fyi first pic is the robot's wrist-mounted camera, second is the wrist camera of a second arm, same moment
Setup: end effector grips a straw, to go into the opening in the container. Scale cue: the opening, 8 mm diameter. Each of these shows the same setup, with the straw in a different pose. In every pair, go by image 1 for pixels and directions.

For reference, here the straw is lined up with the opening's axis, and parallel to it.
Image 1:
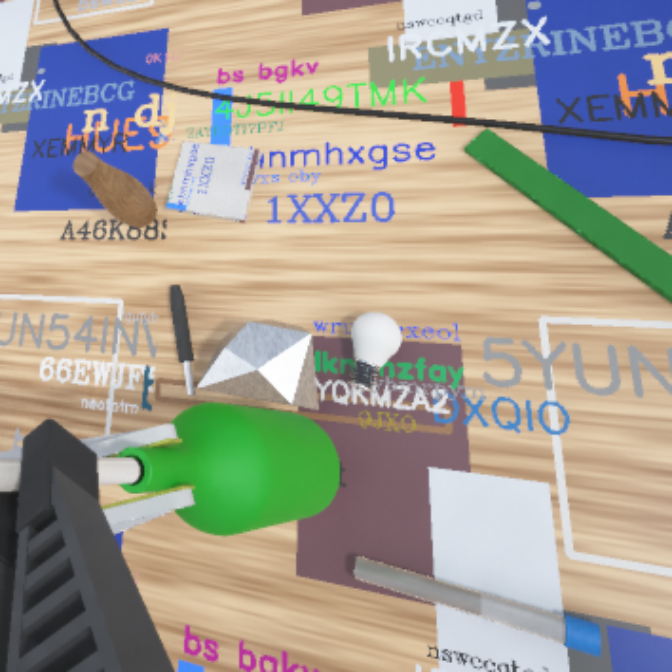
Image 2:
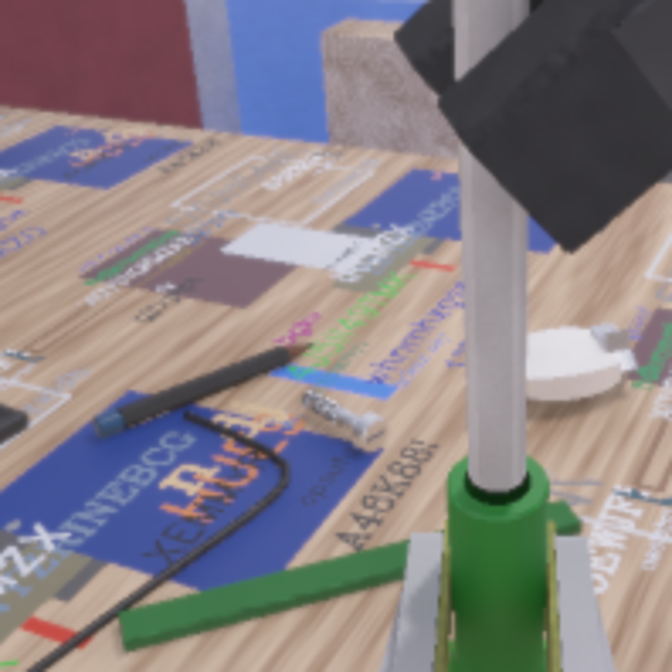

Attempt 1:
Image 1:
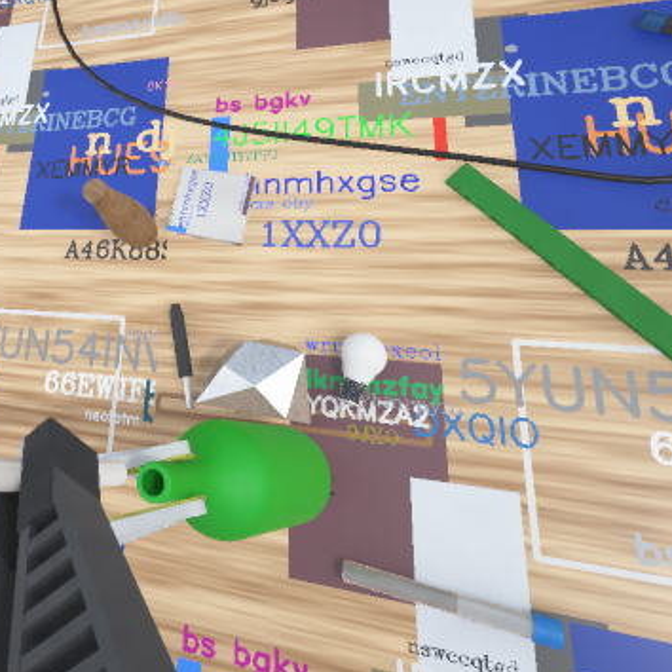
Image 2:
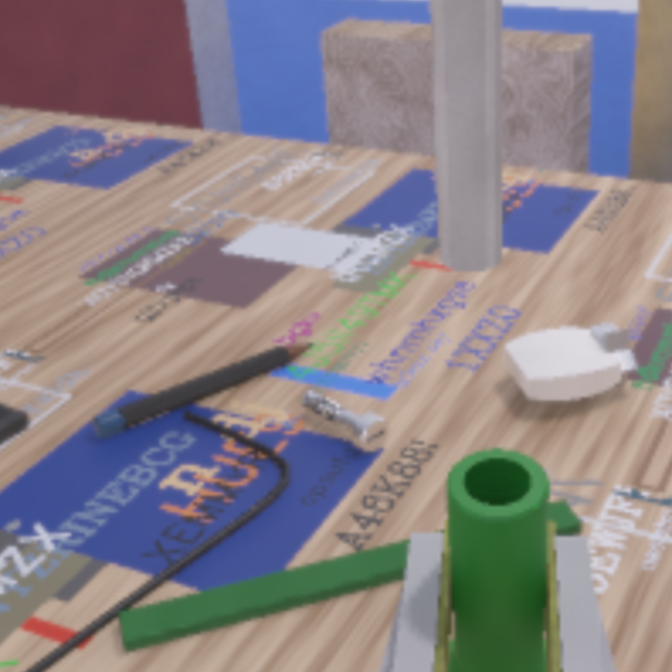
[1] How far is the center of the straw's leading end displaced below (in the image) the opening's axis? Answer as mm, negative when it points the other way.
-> -3

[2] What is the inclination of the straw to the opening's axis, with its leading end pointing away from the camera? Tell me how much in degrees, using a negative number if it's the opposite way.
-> 4

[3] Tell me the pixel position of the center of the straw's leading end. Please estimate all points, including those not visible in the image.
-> [116, 472]

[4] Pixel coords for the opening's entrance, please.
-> [152, 482]
